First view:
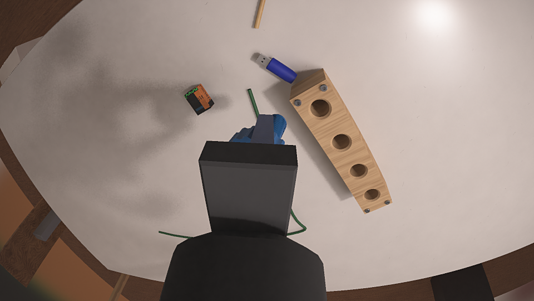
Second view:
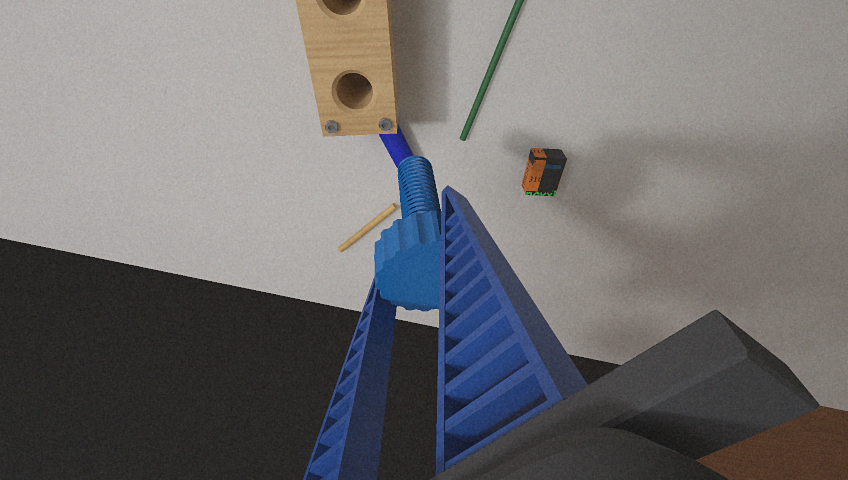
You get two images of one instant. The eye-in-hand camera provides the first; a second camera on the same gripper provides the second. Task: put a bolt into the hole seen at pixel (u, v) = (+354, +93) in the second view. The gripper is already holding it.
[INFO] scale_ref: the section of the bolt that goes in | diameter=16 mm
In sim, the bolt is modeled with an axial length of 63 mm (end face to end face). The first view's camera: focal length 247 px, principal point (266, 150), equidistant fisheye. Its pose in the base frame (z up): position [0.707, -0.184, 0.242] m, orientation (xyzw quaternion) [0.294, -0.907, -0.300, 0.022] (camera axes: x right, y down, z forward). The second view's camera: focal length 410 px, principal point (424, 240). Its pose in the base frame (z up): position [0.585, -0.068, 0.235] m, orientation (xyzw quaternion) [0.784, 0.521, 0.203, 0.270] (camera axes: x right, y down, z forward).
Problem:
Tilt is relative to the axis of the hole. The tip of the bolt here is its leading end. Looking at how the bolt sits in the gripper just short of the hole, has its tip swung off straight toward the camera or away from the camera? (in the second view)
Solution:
Its tip has swung 6° toward the camera.
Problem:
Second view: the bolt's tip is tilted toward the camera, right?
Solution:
yes
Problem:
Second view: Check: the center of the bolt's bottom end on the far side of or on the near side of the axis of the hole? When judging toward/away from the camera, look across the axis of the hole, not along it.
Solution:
far side
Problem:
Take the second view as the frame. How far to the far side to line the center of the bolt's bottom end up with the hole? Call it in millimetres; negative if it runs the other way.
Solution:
-17.1
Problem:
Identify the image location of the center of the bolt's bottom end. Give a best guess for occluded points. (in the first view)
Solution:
(277, 122)
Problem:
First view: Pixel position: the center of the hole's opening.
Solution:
(319, 109)
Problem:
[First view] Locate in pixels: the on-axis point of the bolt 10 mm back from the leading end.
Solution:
(273, 128)
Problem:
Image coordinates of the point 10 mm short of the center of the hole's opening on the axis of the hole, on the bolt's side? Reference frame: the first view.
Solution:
(320, 114)
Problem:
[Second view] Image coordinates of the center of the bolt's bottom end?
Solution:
(414, 169)
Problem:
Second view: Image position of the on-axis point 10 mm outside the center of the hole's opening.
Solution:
(352, 100)
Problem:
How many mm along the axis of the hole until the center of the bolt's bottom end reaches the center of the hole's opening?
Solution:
36.0 mm
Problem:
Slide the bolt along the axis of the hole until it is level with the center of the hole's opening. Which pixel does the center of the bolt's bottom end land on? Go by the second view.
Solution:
(413, 134)
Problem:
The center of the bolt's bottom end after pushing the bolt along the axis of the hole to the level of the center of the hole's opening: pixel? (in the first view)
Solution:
(281, 104)
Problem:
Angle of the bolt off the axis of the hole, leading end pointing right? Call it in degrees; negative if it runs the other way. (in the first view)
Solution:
7
